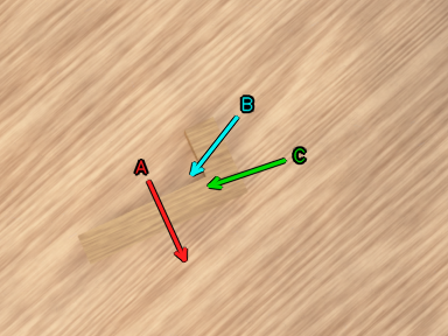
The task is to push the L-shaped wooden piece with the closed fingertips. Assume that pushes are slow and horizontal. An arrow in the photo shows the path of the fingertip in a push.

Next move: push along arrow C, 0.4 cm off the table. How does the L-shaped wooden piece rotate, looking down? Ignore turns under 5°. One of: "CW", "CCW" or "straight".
straight
